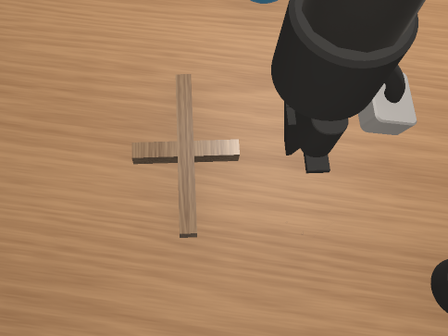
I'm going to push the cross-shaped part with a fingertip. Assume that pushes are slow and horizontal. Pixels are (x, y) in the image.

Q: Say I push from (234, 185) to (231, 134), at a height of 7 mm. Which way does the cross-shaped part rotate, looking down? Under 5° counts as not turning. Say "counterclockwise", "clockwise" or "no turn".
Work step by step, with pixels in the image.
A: In the image, it goes mostly up.
The center of mass is at (185, 151).
The push's line passes right of the center of mass.
Pushing up, right of the center of mass, turns it counterclockwise.
Answer: counterclockwise
